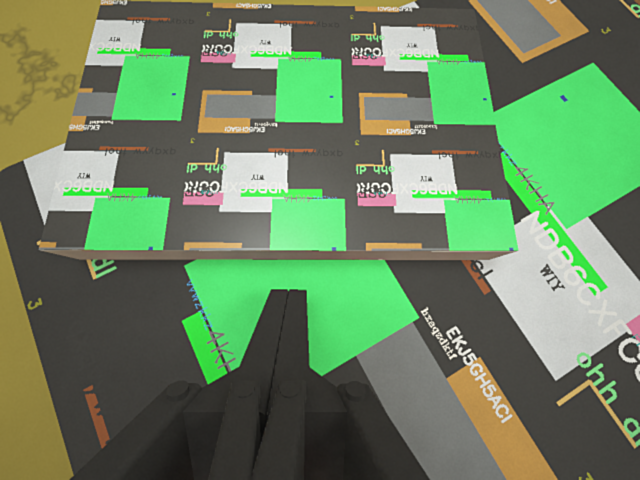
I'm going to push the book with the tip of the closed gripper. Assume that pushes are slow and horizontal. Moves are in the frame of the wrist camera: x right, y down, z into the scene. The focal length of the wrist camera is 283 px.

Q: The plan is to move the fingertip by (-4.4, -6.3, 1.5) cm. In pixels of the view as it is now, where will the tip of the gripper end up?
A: (200, 173)

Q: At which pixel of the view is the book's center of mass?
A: (289, 126)

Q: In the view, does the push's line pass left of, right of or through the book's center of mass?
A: Left of it

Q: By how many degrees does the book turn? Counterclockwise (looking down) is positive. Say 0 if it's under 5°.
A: -24
